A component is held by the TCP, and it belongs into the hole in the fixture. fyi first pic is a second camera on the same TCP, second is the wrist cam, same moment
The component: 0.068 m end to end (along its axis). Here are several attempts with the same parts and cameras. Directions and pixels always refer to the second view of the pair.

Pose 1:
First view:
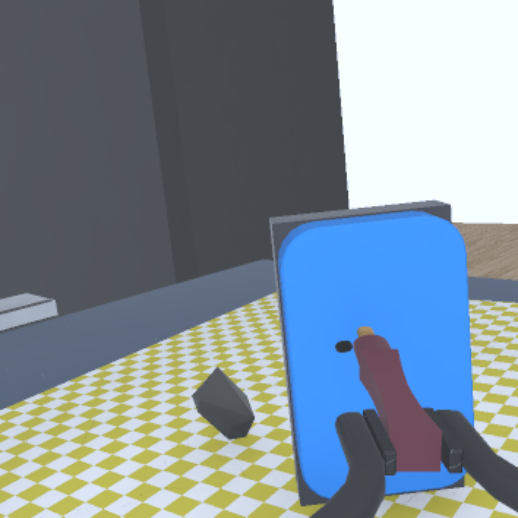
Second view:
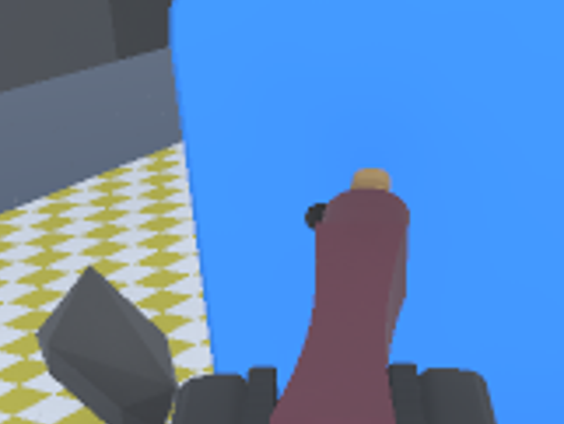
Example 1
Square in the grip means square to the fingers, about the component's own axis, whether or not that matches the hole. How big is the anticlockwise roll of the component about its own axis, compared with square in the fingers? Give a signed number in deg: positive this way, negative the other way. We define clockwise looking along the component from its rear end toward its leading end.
0

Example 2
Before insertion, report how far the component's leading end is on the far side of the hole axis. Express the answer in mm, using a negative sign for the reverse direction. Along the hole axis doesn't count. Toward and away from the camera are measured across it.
-4.8

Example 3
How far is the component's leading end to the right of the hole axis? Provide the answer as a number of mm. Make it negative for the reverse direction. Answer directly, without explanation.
5.5
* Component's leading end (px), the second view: [371, 180]
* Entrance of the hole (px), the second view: [325, 216]
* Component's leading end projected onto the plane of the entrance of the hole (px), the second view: [370, 174]

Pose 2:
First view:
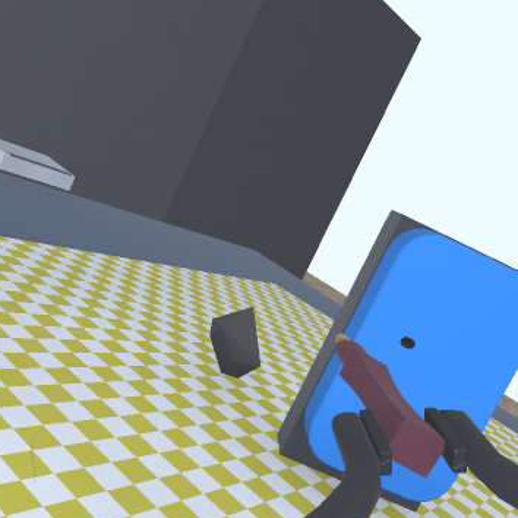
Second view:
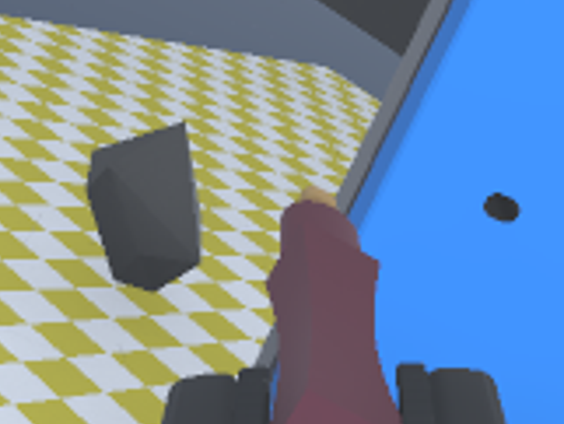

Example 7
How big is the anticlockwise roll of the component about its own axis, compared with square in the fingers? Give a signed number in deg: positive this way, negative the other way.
-31

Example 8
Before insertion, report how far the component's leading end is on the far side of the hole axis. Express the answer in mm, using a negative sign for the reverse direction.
-11.5

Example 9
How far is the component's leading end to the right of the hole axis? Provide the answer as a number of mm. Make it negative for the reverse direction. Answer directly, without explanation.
-21.6
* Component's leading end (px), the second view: [317, 201]
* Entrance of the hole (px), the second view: [501, 208]
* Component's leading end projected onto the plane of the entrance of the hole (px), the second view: [318, 155]

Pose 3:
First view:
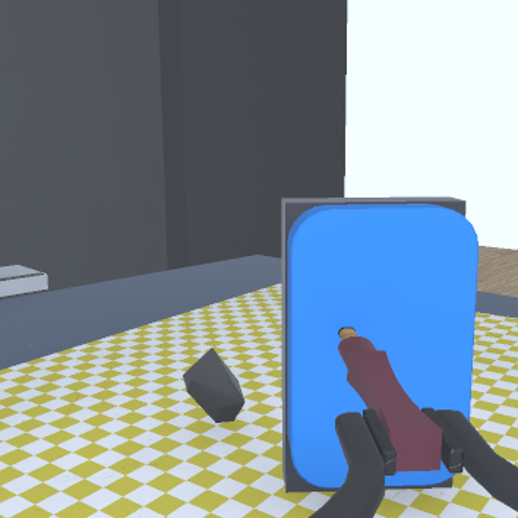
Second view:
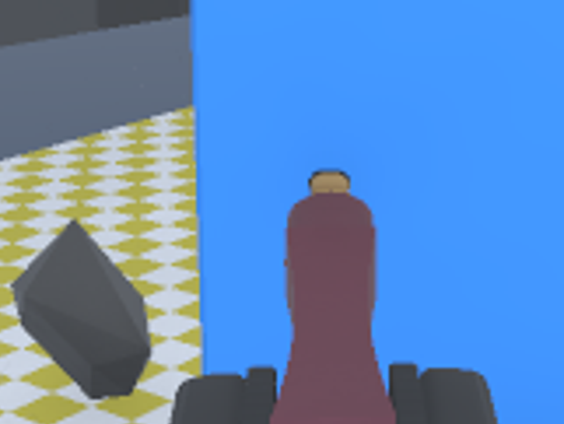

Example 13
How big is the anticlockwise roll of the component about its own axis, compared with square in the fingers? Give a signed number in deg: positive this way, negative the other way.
0

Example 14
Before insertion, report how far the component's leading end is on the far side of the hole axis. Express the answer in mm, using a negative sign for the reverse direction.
0.0

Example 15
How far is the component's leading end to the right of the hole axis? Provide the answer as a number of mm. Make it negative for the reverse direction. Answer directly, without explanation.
0.0
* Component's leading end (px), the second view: [329, 185]
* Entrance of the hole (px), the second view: [329, 183]
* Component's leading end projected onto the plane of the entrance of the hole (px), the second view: [329, 183]

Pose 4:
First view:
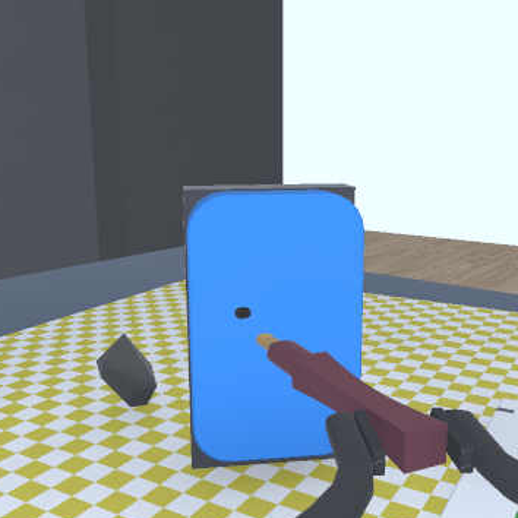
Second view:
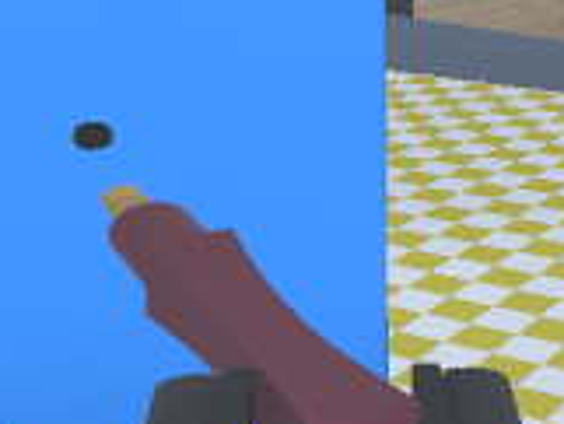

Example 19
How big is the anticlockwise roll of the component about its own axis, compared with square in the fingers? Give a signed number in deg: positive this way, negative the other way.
0

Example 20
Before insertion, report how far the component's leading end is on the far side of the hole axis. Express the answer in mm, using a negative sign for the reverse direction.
1.9

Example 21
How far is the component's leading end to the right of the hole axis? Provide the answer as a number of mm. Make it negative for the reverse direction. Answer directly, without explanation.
4.3
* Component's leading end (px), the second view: [121, 197]
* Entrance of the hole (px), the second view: [92, 136]
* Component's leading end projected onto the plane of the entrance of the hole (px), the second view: [126, 156]

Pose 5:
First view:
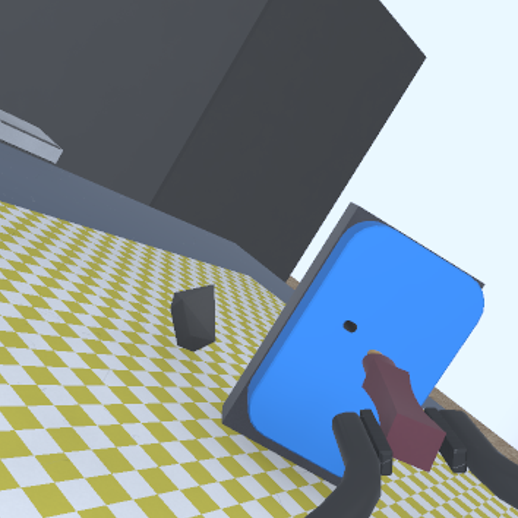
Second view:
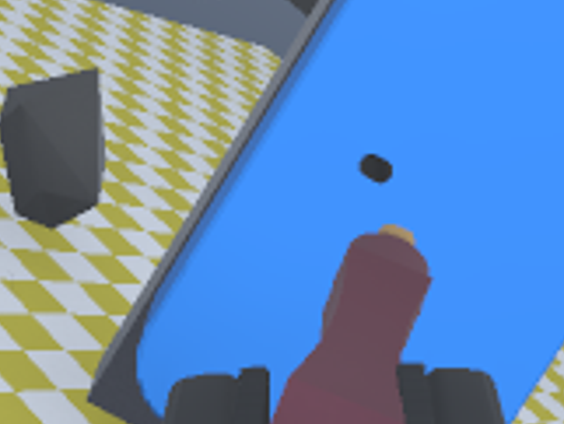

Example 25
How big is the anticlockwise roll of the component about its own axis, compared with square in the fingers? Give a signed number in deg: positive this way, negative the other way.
-22

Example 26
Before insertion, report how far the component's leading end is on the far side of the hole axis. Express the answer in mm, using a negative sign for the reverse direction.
-0.9

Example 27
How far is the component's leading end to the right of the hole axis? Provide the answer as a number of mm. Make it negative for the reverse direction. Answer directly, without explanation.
1.3
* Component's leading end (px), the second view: [396, 238]
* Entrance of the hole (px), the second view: [376, 168]
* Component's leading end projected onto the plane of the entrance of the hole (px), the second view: [384, 161]
